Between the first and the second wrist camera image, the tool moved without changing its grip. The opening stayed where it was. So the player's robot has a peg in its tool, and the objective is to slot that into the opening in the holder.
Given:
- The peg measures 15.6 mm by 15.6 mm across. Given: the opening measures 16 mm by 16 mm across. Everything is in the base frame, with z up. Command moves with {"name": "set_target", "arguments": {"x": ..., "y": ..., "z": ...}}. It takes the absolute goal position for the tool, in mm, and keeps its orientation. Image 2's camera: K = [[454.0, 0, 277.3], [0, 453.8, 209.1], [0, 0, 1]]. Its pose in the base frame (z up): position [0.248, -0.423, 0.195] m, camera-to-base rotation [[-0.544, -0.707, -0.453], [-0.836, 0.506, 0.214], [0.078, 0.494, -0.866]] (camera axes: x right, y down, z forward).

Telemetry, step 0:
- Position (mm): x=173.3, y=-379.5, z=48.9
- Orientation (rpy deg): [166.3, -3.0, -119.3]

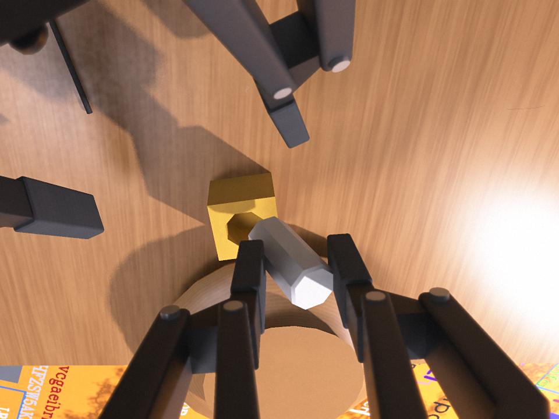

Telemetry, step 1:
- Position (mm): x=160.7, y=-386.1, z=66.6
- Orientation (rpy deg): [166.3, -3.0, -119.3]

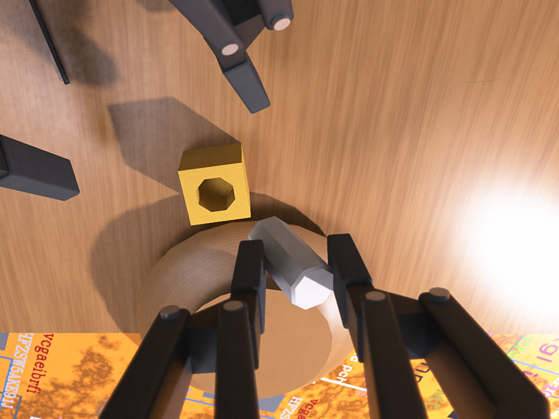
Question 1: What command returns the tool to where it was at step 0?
{"name": "set_target", "arguments": {"x": 173.3, "y": -379.5, "z": 48.9}}

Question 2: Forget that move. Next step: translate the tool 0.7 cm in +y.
{"name": "set_target", "arguments": {"x": 160.7, "y": -379.1, "z": 66.6}}
